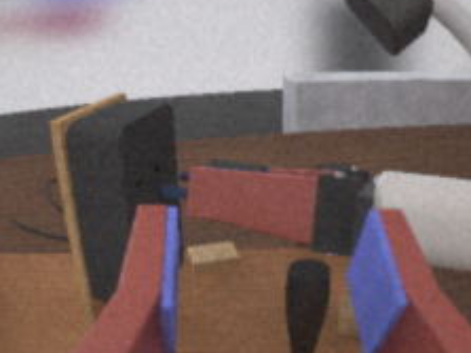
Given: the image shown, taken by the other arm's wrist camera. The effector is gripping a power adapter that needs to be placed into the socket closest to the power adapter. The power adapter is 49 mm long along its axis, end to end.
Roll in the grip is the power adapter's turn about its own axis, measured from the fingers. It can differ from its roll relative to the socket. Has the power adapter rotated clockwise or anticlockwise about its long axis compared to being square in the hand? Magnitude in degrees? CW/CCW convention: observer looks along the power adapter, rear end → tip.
Anticlockwise, 18°
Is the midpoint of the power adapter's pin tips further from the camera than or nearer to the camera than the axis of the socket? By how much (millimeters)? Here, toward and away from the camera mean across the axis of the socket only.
Unclear from this view: somewhere between 8.0 mm nearer and 3.0 mm further. A closer look or another angle would help.
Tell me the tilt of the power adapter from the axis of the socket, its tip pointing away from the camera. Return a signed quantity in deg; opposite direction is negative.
2
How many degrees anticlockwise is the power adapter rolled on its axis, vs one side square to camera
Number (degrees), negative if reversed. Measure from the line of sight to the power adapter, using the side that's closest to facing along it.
25
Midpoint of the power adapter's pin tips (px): [172, 182]
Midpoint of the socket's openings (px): [148, 176]
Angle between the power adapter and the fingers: 2°
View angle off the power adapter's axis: 63°
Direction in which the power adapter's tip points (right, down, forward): [-0.90, -0.15, 0.41]
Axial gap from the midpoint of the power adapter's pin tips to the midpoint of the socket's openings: 14.8 mm
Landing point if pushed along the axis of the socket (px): [149, 179]
